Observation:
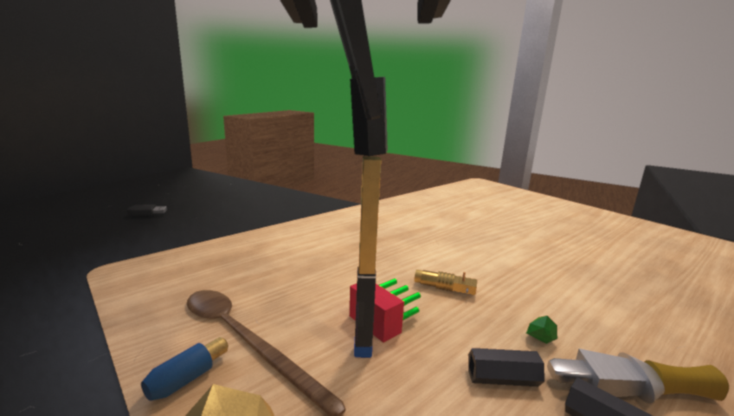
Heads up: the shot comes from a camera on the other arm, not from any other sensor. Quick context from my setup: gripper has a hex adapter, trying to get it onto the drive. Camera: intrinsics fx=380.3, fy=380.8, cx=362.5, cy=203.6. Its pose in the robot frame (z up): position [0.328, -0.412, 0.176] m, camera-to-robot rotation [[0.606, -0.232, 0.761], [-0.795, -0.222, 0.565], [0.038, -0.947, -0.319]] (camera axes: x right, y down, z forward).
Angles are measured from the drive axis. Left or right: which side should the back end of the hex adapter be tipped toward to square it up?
Right
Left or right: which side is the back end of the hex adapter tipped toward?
Left
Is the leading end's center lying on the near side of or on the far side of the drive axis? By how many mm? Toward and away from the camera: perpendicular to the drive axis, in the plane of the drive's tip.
Hard to tell from this view: somewhere between 3.0 mm to the near side and 9.0 mm to the far side. A closer look or another angle would help.
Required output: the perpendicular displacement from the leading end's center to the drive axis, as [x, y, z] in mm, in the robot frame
[-3.4, -2.9, 0.0]
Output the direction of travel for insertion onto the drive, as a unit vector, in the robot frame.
[0.00, 0.00, -1.00]
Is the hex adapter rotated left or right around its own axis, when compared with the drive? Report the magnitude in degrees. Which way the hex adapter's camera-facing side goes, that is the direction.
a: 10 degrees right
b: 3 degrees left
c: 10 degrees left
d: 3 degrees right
c
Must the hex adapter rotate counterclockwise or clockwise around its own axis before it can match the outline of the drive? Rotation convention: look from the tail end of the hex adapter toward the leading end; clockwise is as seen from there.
Counterclockwise
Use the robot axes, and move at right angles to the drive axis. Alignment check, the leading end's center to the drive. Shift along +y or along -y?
-y
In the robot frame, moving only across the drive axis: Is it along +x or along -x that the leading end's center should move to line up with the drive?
-x
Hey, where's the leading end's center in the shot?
(371, 152)
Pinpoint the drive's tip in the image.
(371, 158)
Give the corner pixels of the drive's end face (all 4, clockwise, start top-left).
(362, 156), (380, 156), (381, 160), (363, 159)
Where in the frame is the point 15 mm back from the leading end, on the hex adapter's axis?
(370, 124)
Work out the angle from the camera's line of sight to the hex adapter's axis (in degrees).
79 degrees
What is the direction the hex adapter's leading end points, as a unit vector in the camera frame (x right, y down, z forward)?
[0.05, 0.94, 0.33]
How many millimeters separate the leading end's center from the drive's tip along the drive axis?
2.1 mm
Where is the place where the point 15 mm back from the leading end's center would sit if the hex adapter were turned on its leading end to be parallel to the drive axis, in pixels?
(372, 124)
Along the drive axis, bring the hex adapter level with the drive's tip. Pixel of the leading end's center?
(371, 156)
